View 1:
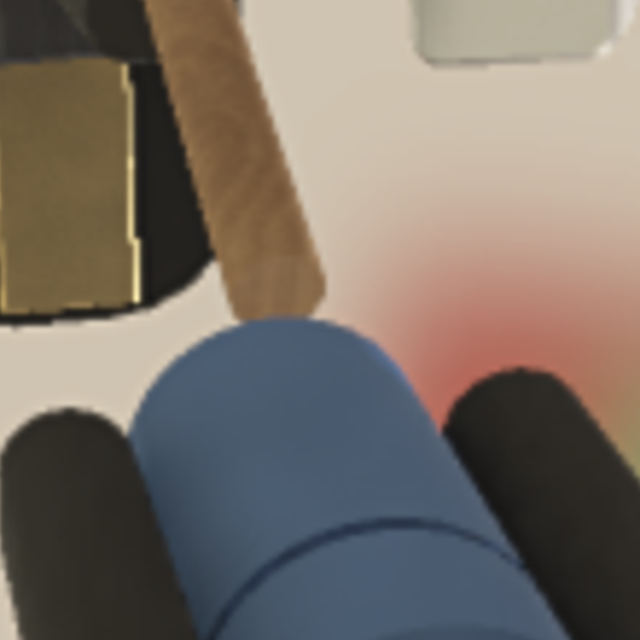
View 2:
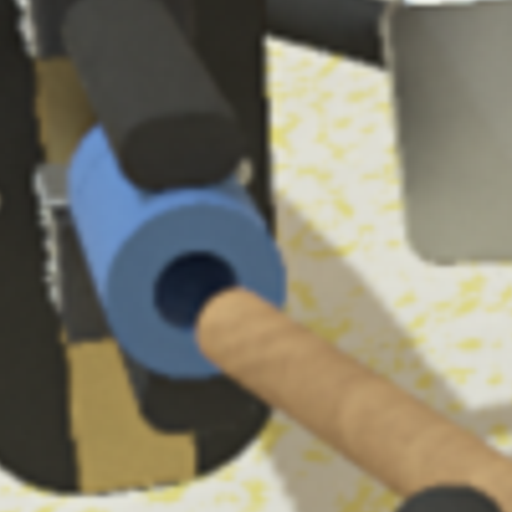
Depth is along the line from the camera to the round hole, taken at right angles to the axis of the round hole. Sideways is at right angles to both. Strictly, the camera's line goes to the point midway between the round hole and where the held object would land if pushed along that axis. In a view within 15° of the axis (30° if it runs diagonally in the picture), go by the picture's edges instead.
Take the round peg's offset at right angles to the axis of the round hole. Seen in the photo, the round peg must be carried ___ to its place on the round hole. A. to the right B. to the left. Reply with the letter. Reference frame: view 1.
B
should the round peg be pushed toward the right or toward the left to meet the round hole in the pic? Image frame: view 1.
toward the left
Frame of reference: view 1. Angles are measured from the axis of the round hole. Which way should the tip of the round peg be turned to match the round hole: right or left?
Right
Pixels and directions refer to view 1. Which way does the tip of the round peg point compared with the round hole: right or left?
Left
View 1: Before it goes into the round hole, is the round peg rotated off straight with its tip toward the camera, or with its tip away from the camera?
It's rotated with its tip away from the camera.
